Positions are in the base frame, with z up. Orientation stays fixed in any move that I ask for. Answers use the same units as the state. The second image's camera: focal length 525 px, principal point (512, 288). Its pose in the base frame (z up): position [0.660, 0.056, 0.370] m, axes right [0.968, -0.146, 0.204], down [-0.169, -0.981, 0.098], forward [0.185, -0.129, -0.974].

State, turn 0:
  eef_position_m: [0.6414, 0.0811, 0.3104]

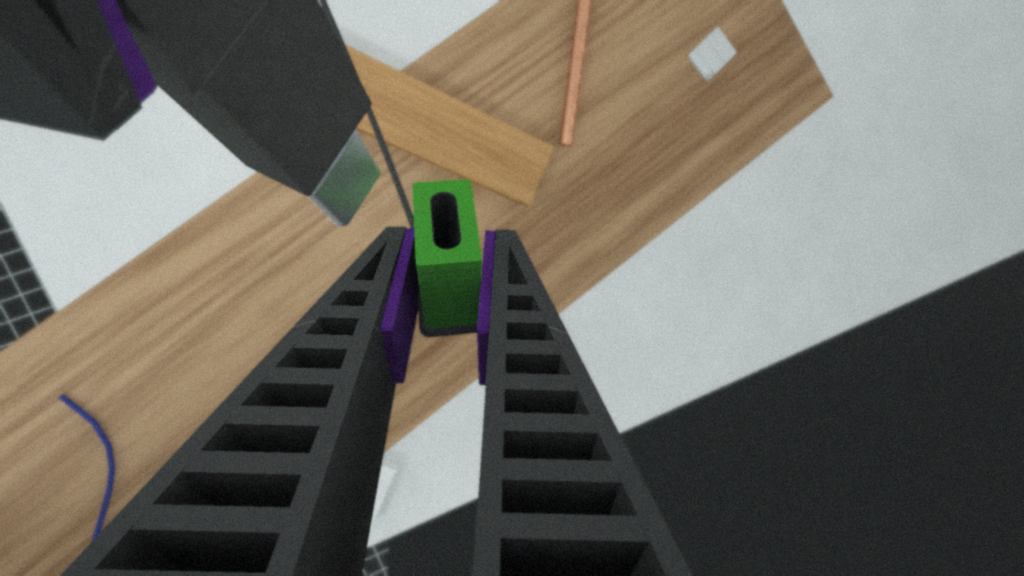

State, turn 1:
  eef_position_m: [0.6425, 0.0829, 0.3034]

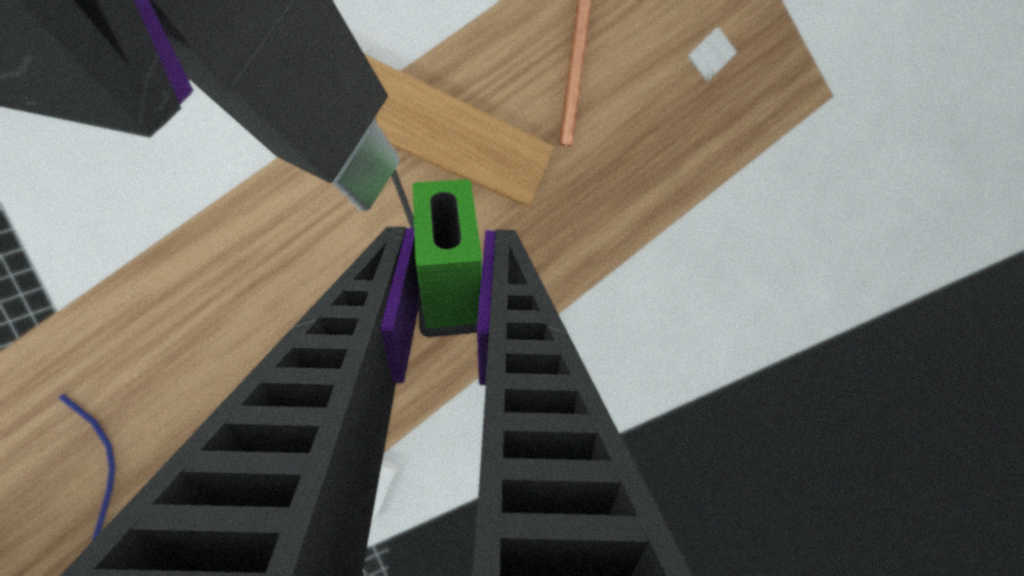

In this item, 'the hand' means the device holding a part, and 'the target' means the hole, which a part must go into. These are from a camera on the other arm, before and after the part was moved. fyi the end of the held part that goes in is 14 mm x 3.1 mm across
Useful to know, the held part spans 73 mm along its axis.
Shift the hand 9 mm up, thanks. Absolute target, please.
[0.6425, 0.0829, 0.3124]
